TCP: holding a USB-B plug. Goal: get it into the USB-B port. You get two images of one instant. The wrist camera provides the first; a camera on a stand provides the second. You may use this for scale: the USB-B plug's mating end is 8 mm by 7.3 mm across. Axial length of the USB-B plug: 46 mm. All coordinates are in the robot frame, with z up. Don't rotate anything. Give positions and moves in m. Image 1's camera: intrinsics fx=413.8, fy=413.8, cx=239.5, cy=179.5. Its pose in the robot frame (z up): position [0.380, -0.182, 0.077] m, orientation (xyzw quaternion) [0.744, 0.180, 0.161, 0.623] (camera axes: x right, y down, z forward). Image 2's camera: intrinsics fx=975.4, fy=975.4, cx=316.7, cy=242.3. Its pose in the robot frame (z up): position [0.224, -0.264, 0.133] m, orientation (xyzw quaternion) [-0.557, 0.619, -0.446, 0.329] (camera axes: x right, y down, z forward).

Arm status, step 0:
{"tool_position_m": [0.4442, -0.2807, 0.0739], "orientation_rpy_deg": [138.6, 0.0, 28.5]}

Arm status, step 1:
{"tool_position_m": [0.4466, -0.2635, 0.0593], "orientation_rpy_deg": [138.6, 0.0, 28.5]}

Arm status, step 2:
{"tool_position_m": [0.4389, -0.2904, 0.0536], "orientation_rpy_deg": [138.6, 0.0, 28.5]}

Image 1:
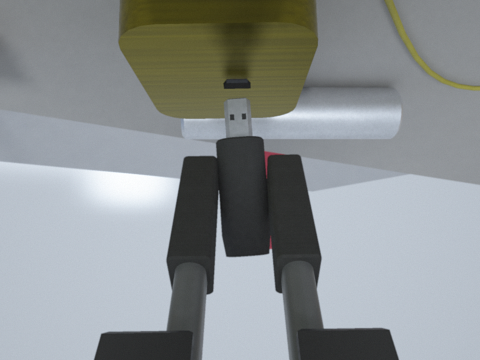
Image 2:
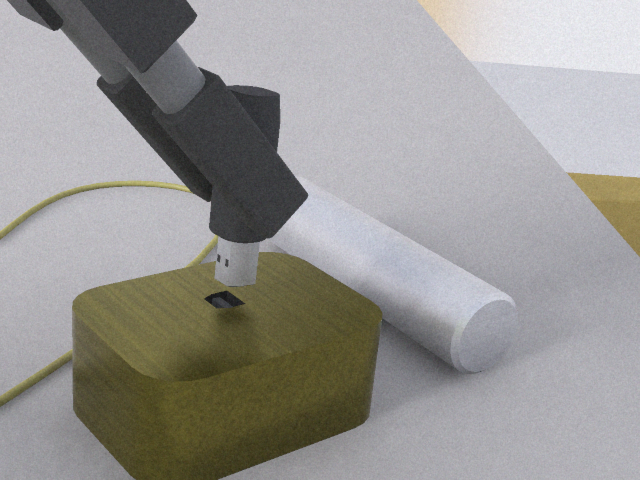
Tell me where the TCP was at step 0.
[0.4442, -0.2807, 0.0739]
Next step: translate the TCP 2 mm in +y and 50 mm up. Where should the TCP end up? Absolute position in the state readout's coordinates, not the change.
[0.4389, -0.2884, 0.1036]
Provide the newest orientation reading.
[138.6, 0.0, 28.5]
